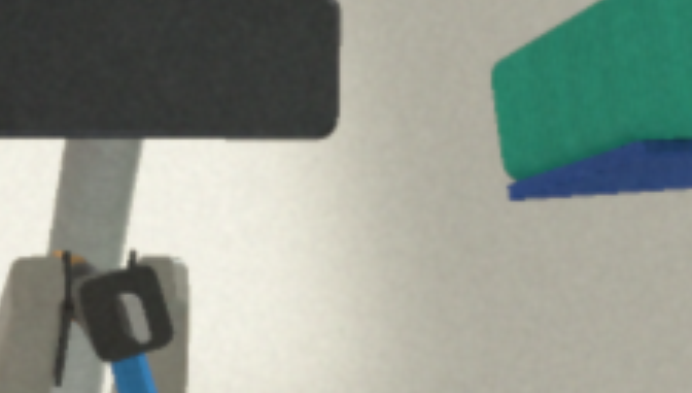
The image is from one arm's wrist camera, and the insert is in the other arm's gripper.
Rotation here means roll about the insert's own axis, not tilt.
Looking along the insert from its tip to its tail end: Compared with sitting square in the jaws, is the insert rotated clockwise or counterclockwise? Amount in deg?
17 deg counterclockwise
